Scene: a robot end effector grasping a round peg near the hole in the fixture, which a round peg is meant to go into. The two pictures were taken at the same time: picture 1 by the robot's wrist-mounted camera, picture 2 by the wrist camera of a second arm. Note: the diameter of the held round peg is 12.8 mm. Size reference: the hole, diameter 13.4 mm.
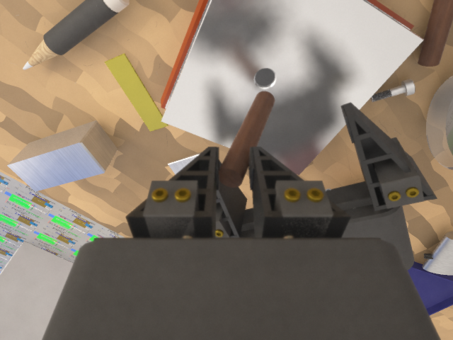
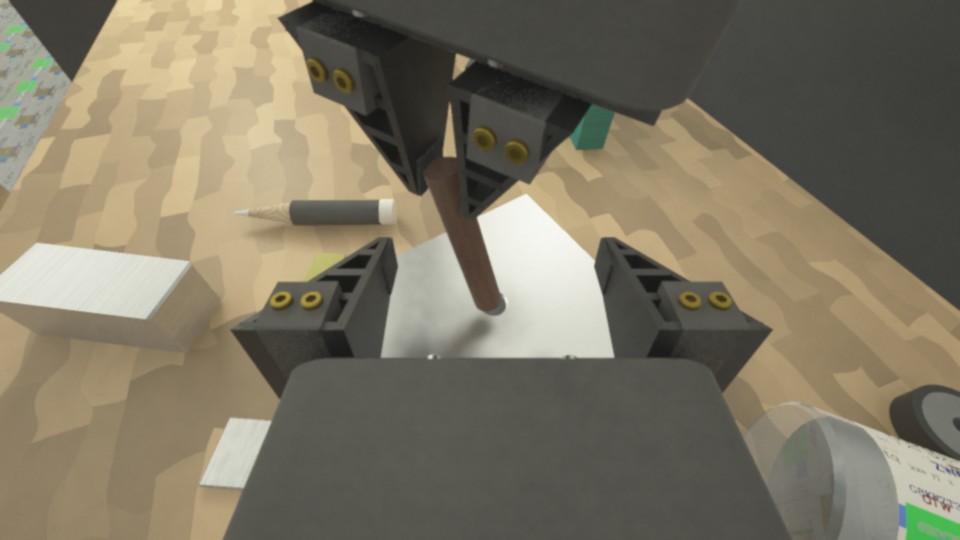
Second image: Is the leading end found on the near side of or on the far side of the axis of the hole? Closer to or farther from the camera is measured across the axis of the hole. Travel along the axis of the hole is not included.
near side

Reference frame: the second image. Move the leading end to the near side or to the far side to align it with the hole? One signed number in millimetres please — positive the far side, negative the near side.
7.2
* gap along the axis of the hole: 13.9 mm
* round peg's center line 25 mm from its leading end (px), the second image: (475, 264)

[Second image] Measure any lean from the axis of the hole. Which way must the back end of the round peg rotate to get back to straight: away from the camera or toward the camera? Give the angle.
Toward the camera, 3°

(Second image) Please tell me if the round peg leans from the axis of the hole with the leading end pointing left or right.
right

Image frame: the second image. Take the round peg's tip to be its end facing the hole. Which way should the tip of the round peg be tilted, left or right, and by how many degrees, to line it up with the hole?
Left, 19 degrees
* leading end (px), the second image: (487, 300)
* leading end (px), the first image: (265, 99)
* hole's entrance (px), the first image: (265, 78)
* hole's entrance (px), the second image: (493, 303)
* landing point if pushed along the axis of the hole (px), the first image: (263, 89)
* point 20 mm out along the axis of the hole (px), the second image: (498, 281)
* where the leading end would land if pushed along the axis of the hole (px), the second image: (485, 314)
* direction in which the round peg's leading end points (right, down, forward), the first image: [0.32, -0.67, 0.67]
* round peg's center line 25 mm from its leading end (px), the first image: (255, 121)
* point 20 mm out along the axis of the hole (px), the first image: (268, 93)

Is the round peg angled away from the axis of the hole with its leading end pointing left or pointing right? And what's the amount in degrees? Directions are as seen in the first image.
19° right

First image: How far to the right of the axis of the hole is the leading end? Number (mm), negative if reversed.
-2.7

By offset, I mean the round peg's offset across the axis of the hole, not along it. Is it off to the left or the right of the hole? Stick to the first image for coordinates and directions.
left
